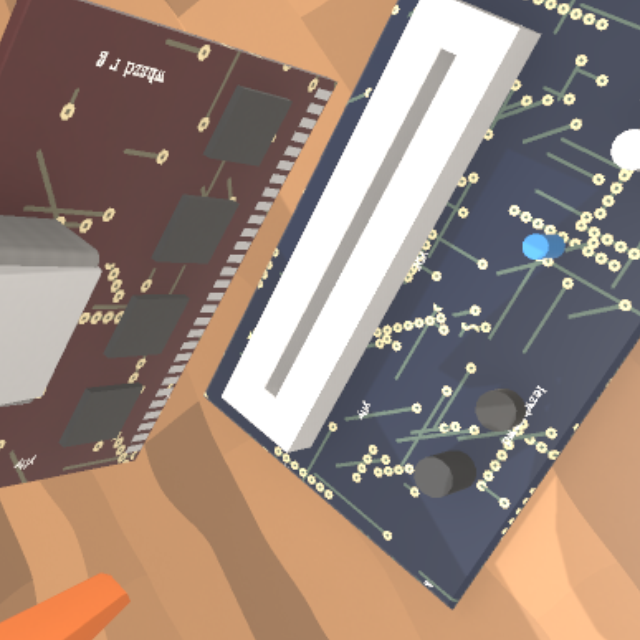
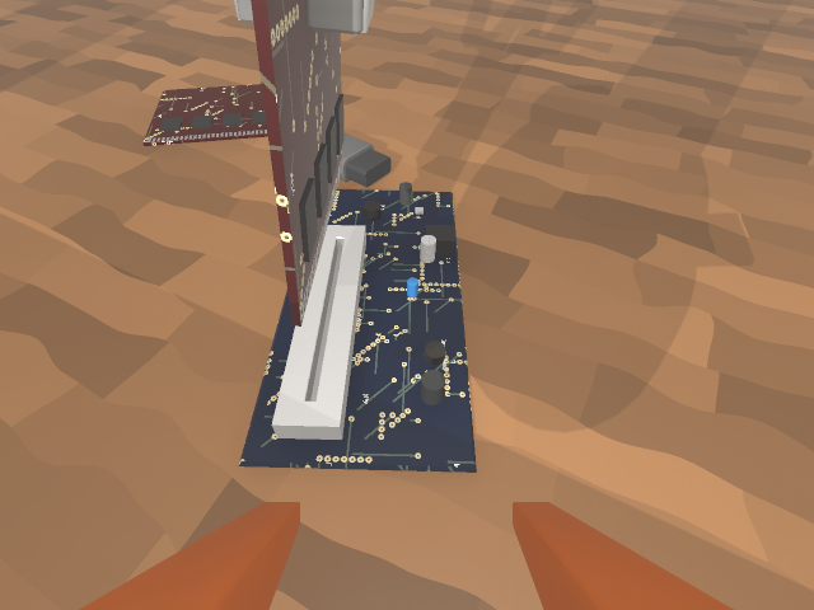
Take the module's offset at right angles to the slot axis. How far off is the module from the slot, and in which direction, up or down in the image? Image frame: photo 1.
6 mm down
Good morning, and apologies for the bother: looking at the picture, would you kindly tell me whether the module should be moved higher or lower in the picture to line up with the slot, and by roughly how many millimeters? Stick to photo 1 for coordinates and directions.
Higher, by 6 mm
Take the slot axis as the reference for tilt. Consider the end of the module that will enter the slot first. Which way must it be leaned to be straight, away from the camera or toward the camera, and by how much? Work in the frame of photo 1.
Toward the camera, 6°
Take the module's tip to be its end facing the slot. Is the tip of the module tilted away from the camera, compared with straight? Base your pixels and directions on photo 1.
Yes
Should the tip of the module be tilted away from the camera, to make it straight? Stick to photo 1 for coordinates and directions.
No
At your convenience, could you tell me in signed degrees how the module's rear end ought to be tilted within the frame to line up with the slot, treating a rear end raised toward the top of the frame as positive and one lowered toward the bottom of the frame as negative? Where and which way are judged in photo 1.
-2°
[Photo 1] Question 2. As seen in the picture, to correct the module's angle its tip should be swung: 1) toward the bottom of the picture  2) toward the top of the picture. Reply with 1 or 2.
2
